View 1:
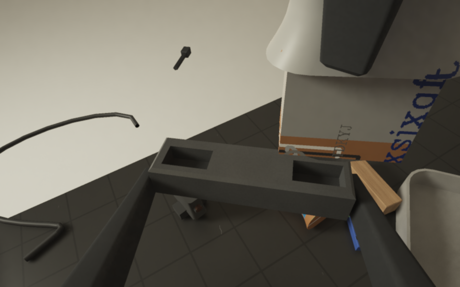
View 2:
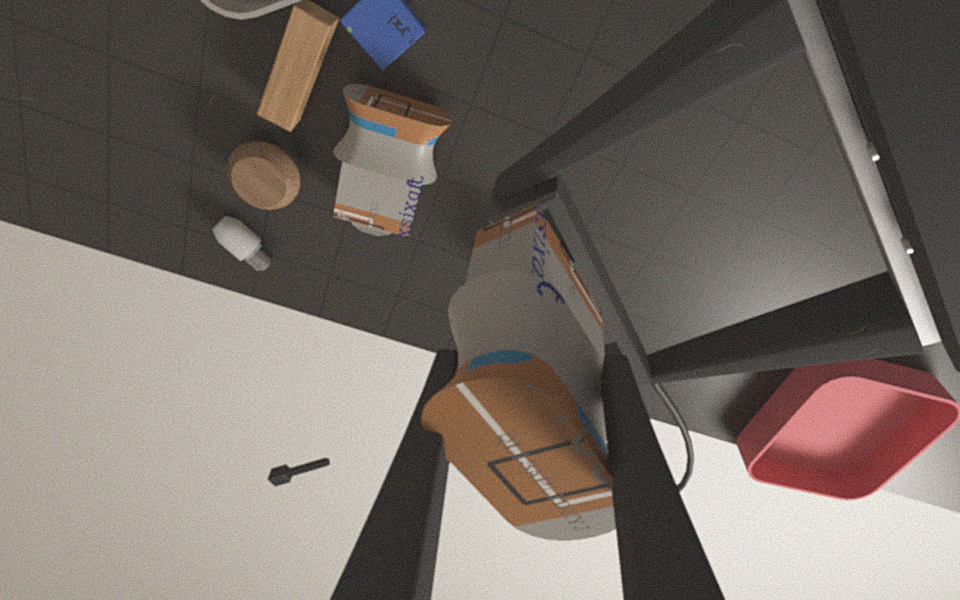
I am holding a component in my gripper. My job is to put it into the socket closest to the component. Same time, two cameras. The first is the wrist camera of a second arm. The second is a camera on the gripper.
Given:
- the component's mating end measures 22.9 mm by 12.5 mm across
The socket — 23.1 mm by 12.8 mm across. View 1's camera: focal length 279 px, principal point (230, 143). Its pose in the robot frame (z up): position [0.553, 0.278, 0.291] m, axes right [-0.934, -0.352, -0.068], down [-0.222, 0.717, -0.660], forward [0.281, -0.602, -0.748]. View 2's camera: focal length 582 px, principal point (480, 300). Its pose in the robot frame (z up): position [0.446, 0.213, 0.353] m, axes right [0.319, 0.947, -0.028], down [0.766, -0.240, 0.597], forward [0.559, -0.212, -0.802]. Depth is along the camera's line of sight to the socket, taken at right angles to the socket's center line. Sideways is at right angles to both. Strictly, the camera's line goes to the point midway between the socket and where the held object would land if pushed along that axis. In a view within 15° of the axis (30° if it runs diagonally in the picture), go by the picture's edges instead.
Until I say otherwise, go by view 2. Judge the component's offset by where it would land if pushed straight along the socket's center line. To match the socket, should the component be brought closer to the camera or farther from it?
Farther
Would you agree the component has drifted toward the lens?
Yes
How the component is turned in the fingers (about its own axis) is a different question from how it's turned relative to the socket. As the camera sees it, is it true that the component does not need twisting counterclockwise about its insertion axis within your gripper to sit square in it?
Yes
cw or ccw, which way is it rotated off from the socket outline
ccw
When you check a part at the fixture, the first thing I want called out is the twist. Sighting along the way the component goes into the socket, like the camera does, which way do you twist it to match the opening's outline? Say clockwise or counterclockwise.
clockwise
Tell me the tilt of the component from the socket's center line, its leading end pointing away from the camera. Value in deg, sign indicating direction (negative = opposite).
0
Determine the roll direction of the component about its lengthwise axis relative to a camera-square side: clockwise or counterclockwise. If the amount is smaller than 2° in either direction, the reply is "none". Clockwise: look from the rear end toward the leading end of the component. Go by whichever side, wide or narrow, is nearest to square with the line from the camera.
Counterclockwise
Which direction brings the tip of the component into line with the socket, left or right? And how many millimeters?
0.5 mm right
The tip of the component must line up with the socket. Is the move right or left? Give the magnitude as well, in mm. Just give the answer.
0.5 mm right
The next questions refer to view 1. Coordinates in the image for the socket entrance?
(318, 173)
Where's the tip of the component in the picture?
(330, 156)
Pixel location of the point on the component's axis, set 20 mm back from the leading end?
(340, 119)
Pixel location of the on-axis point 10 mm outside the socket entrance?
(322, 158)
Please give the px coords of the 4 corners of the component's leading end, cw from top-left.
(317, 151), (341, 152), (343, 162), (318, 160)
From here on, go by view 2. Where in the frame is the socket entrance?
(544, 242)
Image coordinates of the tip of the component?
(542, 256)
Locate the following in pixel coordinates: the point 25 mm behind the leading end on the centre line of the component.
(539, 305)
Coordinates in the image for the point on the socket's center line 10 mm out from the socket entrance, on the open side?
(543, 259)
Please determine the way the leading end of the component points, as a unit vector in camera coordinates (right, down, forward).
[0.12, -0.63, 0.77]
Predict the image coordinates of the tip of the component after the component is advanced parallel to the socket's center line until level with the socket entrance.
(543, 235)
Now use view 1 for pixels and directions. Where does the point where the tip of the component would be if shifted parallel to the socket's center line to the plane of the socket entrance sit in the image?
(324, 175)
